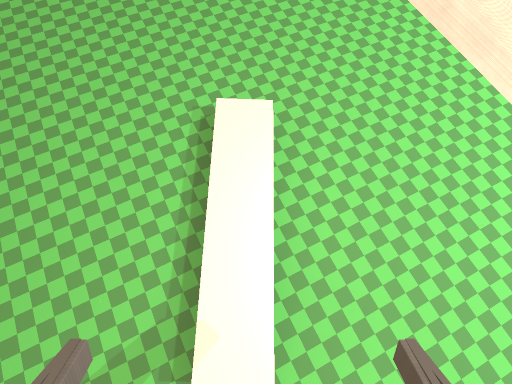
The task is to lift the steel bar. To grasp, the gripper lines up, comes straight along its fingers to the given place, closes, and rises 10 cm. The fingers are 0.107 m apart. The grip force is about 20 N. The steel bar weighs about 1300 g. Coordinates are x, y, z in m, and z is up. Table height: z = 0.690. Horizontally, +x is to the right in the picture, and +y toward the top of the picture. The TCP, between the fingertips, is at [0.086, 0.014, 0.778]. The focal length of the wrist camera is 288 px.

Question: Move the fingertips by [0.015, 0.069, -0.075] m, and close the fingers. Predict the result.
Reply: It's held firmly, and lifts cleanly.
